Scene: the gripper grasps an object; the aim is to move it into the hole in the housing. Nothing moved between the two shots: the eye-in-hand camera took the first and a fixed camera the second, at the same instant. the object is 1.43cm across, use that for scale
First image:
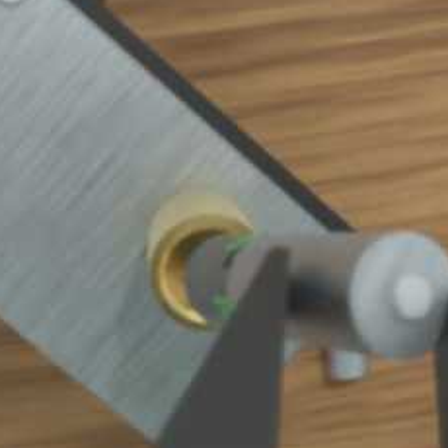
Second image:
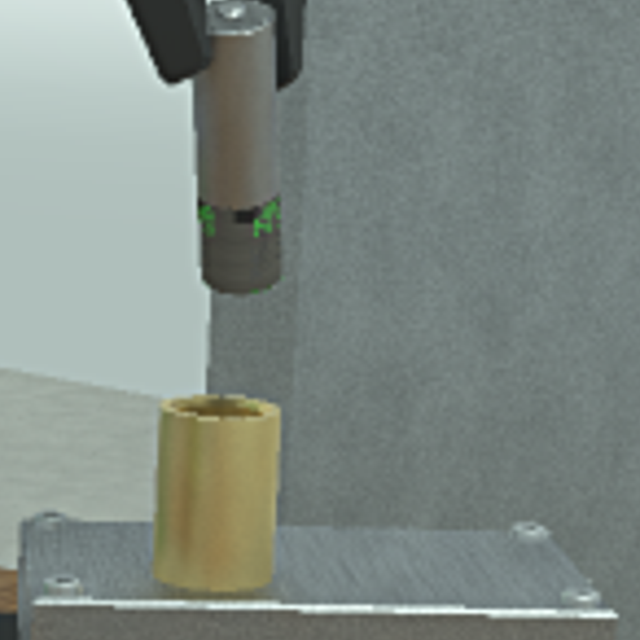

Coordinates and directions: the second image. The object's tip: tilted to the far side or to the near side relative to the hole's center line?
Far side
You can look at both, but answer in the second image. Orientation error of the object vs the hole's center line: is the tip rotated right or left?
Right
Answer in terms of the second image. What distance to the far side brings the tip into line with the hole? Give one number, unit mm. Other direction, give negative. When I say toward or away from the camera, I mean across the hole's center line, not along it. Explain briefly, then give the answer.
The second image: tip at [242, 276], hole at [220, 407]
The first image: tip at [226, 280], hole at [209, 273]
Let g be the gap along the axis, d the offset away from the second image's camera, and s the offset to the right in the second image
s ≈ 2.6 mm
In the second image it looks 23.0 mm out along the axis: 0.98 g + 0.19 d = 23.0
In the first image it looks 2.1 mm across the axis (right is positive): -0.91 d - 0.41 s = 2.1
Solving: g = 24.1 mm, d = -3.5 mm
So: +3.5
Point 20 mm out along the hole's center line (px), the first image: [219, 301]
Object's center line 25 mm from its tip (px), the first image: [301, 287]
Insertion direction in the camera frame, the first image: [-0.10, -0.09, 0.99]
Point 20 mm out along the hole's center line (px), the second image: [226, 295]
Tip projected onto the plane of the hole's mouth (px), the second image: [235, 411]
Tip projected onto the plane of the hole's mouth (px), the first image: [214, 250]
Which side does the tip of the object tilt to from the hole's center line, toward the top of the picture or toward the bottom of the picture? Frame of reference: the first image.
Down
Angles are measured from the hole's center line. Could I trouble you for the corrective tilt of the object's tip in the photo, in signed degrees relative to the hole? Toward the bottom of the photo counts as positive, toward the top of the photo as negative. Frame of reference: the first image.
-10°
